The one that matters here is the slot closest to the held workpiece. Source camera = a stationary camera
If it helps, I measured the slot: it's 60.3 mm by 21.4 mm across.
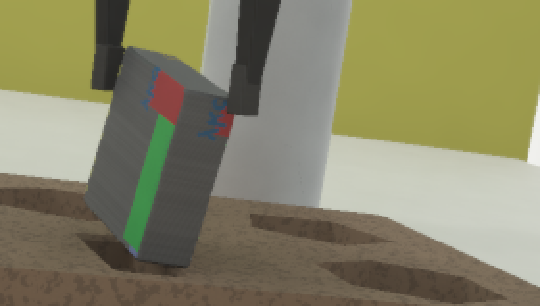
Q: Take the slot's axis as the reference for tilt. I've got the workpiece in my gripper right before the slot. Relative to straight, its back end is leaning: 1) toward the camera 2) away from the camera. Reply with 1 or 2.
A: 1
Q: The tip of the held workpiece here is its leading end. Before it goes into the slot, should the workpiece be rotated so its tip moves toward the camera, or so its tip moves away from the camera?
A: It should be rotated so its tip moves toward the camera.
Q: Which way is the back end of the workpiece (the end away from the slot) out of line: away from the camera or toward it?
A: Toward it
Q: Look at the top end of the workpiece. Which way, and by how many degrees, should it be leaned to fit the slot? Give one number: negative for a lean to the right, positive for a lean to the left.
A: +8°
